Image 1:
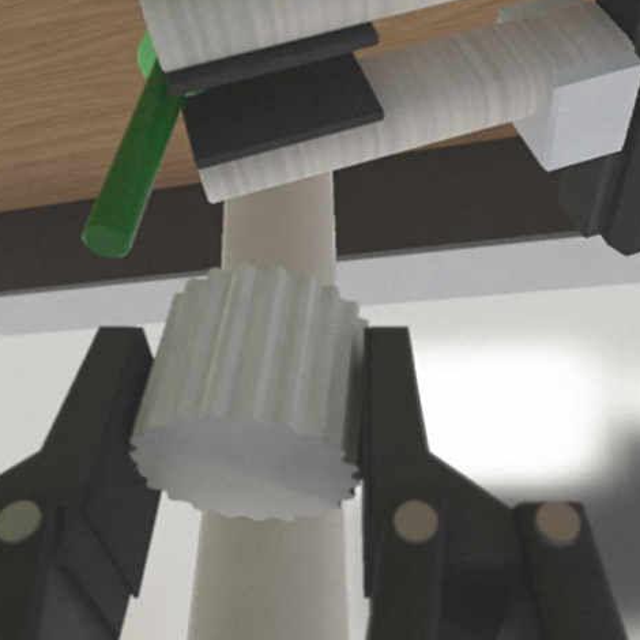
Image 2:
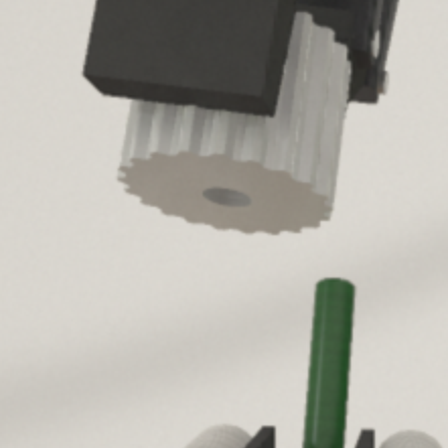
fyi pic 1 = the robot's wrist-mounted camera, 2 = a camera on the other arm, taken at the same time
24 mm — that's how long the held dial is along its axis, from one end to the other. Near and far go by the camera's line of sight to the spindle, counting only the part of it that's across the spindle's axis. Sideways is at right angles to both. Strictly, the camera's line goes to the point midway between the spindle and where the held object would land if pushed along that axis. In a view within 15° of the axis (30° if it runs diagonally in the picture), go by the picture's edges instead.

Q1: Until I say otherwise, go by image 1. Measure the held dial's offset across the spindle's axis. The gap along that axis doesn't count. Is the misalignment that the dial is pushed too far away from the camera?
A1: Yes

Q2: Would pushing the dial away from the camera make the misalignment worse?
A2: Yes

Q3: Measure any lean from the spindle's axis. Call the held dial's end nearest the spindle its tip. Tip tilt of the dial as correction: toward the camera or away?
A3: As correction, the tip should be tilted 2.7° toward the camera.

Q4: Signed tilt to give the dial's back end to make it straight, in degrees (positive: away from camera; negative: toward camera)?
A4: +2.7°

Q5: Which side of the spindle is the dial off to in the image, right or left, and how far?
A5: Right, 26.7 mm

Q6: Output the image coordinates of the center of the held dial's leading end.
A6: (271, 331)

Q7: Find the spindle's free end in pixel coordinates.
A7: (104, 245)

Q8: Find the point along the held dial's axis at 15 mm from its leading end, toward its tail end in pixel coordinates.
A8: (255, 416)

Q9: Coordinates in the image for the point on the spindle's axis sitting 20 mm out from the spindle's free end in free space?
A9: (59, 360)

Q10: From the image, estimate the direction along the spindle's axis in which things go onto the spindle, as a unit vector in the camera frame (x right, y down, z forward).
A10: [0.08, -0.80, 0.59]

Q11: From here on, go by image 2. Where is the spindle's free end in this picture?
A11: (335, 282)

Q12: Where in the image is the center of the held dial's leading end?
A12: (227, 197)

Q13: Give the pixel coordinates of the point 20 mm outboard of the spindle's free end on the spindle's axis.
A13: (344, 174)

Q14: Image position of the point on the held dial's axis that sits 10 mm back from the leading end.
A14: (237, 135)

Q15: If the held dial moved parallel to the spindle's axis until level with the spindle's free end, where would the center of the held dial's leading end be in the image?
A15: (224, 230)

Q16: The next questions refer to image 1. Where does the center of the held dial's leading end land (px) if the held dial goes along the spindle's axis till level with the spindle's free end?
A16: (276, 305)

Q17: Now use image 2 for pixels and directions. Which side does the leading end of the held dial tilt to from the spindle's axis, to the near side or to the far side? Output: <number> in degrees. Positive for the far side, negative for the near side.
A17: 1.5
